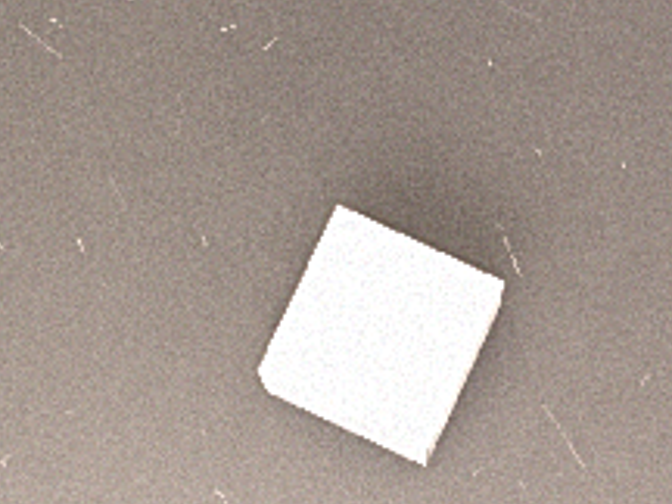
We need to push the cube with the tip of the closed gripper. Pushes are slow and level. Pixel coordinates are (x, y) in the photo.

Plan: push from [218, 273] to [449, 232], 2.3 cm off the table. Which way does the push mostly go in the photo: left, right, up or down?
right

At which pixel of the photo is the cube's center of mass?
[382, 338]

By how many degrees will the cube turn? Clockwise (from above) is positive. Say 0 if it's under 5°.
45
